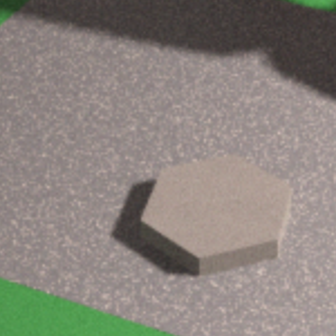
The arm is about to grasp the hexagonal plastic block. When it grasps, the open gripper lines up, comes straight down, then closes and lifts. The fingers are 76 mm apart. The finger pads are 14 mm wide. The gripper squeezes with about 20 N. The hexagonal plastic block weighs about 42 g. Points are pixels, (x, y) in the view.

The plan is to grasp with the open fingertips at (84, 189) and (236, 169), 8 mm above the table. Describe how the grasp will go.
A finger hits the hexagonal plastic block on the way in.
